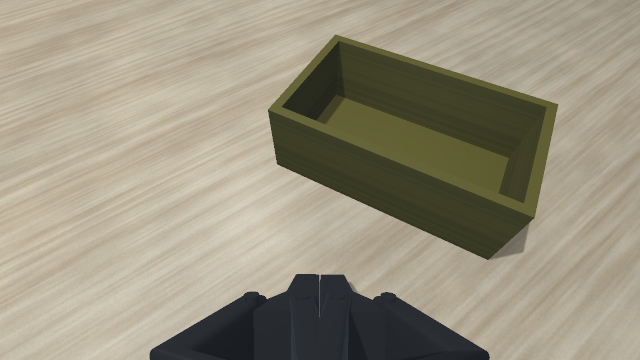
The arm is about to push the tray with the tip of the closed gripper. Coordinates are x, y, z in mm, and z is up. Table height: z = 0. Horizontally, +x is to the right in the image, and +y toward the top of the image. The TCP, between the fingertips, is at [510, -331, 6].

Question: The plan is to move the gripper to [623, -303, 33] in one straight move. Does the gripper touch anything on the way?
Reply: Yes
